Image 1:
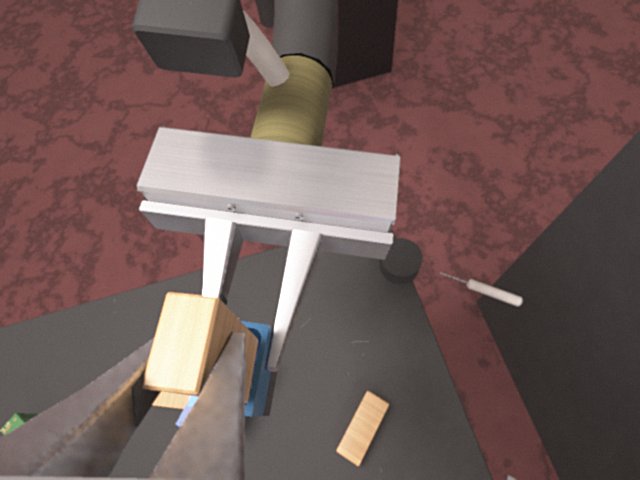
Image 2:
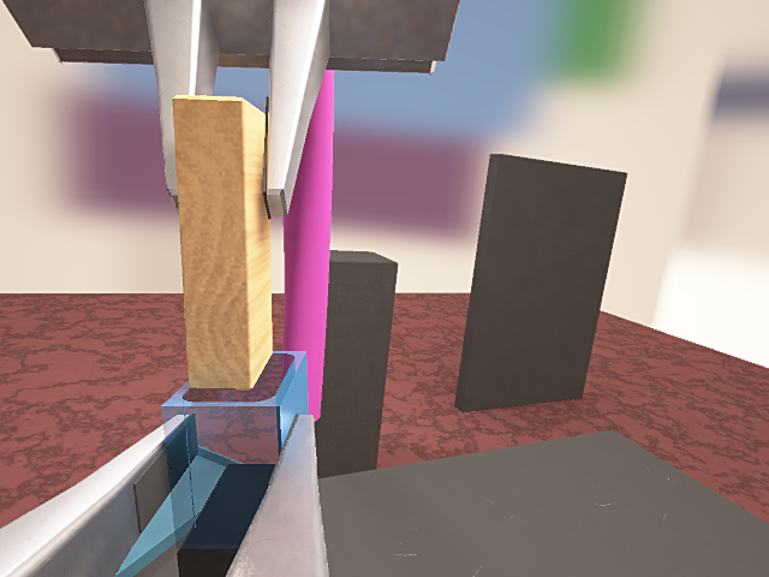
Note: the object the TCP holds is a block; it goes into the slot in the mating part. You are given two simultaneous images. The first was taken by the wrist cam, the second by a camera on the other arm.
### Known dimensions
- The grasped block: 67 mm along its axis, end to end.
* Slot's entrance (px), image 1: [230, 364]
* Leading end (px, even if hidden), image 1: [235, 368]
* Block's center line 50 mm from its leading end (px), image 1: [199, 349]
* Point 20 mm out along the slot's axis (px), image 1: [219, 357]
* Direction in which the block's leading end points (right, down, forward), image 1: [0.03, 0.41, 0.91]
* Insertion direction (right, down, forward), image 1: [-0.01, 0.40, 0.91]
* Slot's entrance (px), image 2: [244, 374]
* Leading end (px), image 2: [234, 371]
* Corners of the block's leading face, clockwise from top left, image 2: [222, 355], [269, 356], [249, 390], [192, 389]
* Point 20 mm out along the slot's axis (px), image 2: [239, 300]
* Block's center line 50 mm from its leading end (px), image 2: [227, 177]
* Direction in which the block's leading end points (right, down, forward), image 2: [-0.03, 0.98, 0.21]
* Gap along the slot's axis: 0.4 mm
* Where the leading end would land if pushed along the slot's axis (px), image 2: [234, 372]
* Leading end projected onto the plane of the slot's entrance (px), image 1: [236, 368]

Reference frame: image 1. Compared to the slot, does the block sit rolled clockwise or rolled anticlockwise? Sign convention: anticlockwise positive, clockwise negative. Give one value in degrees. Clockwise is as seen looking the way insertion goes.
2.1

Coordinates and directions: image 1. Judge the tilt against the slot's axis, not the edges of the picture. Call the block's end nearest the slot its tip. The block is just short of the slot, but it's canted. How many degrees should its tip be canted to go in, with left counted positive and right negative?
+1.8°

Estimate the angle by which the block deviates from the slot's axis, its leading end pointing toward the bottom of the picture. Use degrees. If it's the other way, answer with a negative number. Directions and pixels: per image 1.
0.3

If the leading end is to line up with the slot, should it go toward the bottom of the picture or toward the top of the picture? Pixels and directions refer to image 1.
Up

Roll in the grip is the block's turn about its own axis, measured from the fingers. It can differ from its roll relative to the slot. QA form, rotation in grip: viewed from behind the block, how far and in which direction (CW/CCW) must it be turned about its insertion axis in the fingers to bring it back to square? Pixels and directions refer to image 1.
5.2° CCW

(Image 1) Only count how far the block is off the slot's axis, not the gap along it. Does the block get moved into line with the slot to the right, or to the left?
left
